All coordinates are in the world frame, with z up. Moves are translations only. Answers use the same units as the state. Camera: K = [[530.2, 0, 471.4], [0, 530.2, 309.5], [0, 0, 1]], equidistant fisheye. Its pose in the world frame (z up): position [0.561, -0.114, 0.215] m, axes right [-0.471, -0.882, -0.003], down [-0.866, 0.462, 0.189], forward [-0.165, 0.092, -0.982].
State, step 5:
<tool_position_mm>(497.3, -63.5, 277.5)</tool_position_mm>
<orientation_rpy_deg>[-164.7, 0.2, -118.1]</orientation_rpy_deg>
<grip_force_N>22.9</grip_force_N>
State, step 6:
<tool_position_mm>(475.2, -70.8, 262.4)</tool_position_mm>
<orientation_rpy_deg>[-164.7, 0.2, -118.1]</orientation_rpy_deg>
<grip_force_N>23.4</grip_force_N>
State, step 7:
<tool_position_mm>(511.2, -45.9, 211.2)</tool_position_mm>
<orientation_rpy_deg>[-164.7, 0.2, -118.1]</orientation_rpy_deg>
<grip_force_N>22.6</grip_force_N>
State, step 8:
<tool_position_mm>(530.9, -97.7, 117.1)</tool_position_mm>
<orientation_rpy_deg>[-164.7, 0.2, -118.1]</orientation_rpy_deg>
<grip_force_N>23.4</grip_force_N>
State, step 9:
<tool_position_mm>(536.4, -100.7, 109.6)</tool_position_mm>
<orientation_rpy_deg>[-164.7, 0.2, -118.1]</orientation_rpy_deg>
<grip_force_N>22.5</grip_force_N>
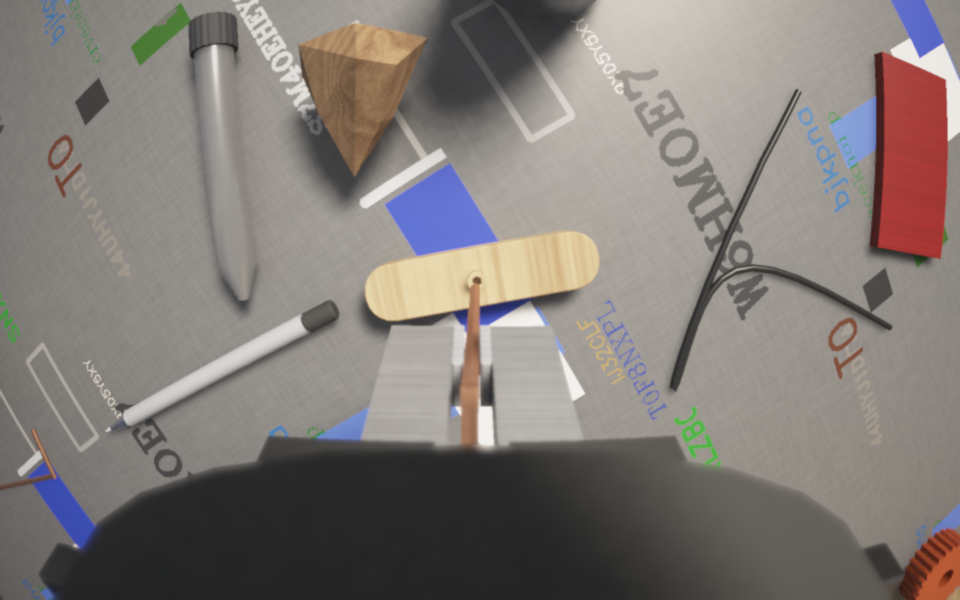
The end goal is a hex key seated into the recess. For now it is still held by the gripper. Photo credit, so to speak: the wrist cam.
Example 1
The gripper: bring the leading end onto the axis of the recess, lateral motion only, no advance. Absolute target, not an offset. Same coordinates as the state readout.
(534.6, -100.4, 109.6)

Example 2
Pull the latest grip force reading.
22.5 N
